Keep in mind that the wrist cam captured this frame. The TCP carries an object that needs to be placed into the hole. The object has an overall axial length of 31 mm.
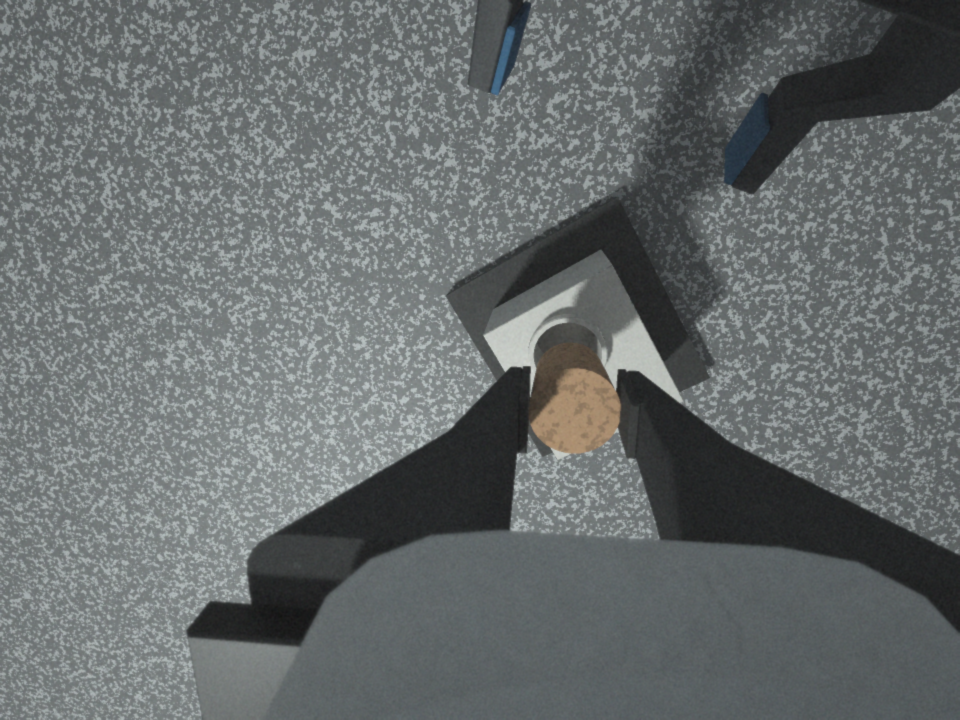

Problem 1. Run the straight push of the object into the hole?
Yes. It's lined up and straight, so push it straight in.
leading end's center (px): (569, 375)
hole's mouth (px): (567, 355)
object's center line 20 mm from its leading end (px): (572, 397)
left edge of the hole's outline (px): (533, 359)
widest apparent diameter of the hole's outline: 69 px
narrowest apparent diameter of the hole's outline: 64 px
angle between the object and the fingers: 0.0°
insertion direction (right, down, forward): [0.11, -0.30, 0.95]
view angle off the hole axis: 17.3°
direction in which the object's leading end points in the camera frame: [0.11, -0.30, 0.95]
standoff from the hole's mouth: 21.4 mm
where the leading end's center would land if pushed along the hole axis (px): (567, 355)
